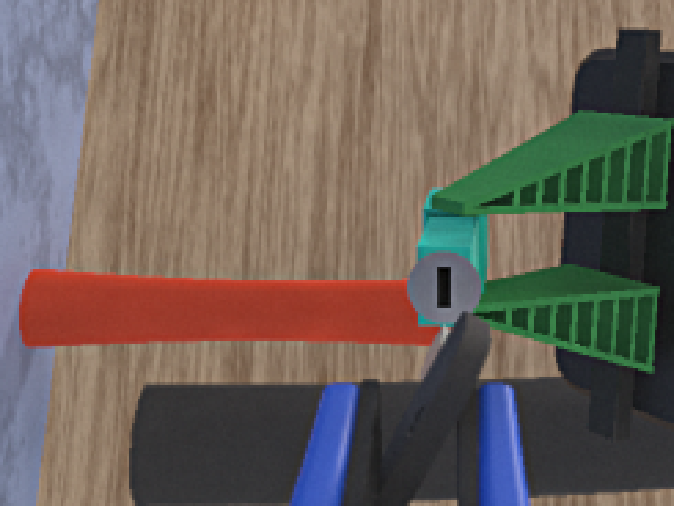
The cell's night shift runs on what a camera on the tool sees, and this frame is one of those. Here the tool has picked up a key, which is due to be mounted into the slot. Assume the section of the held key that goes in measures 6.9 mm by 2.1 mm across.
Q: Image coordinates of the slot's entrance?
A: [444, 287]
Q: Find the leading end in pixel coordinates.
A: [438, 346]
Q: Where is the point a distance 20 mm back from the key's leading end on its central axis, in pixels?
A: [434, 379]
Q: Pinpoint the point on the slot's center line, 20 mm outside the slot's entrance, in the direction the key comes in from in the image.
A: [434, 324]
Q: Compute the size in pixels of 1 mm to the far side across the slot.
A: 5.6
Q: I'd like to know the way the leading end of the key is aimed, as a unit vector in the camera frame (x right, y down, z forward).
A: [0.00, -0.01, 1.00]
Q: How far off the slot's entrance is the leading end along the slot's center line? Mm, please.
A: 26.3 mm
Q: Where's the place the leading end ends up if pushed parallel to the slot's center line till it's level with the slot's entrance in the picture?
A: [450, 293]
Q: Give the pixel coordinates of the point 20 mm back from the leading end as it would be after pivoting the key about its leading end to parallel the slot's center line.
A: [426, 400]
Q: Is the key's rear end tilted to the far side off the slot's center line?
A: no
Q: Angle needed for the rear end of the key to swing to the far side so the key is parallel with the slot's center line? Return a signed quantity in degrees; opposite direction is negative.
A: +9
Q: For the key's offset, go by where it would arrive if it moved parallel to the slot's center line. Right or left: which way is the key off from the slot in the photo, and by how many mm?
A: Right, 1.4 mm
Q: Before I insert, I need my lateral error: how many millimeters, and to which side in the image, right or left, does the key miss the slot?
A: 1.4 mm, right
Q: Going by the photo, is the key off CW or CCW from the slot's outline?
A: It's off 29° CW.
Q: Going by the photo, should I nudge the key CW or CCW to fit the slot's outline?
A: Nudge it 29° CCW.
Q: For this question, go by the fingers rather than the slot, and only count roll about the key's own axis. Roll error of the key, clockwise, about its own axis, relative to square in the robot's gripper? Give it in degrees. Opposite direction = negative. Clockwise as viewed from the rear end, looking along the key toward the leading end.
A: +29
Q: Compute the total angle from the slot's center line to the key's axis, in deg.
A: 9°
